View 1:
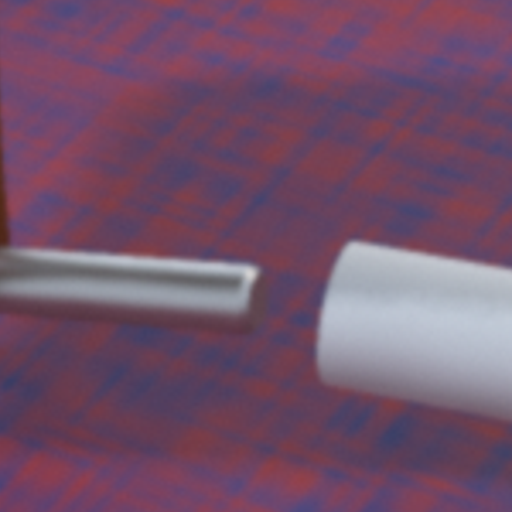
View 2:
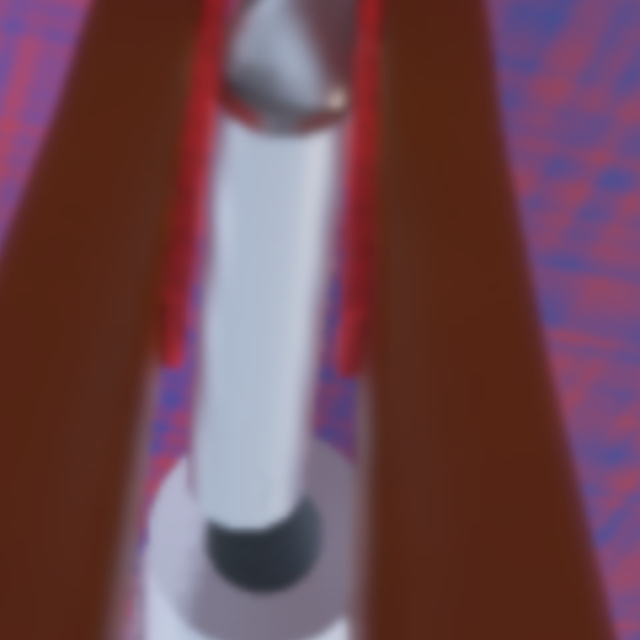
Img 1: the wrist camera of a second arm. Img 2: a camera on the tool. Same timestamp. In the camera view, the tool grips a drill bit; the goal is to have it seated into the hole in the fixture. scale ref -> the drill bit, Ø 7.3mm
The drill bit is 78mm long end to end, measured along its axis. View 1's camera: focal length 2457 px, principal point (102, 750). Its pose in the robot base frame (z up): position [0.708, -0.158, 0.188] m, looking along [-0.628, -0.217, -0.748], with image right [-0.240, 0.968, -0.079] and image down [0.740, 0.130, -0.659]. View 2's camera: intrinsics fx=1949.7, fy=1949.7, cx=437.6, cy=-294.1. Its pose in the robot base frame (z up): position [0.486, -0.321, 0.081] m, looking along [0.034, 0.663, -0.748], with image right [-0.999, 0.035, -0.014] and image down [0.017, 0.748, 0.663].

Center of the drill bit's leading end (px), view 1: (258, 301)
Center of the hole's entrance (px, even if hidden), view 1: (340, 313)
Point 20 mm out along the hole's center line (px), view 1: (165, 280)
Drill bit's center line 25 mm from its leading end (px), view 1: (49, 284)
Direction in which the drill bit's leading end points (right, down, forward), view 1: [0.90, 0.15, -0.41]
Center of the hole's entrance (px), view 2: (264, 534)
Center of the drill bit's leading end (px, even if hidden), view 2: (245, 482)
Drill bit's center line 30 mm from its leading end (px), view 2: (279, 145)
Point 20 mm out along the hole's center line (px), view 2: (280, 377)
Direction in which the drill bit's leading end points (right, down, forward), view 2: [-0.12, 0.83, 0.55]
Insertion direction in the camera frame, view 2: [-0.11, 0.74, 0.66]
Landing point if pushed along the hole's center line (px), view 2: (239, 546)
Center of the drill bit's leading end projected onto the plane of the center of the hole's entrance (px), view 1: (335, 315)
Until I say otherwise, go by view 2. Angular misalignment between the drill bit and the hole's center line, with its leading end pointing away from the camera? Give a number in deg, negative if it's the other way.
-8
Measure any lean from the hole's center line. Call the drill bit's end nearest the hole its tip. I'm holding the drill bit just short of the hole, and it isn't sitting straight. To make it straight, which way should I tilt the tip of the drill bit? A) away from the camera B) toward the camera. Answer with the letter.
A
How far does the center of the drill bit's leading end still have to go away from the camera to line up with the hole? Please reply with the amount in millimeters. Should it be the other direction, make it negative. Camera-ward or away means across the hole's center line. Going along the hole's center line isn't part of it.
+1
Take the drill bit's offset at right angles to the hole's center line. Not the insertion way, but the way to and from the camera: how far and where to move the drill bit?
1 mm farther from the camera
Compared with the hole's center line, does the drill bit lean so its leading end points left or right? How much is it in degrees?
0°
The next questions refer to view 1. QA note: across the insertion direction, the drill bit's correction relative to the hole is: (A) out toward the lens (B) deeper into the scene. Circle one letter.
B
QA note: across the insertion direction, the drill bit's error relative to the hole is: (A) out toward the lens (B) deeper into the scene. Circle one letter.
A
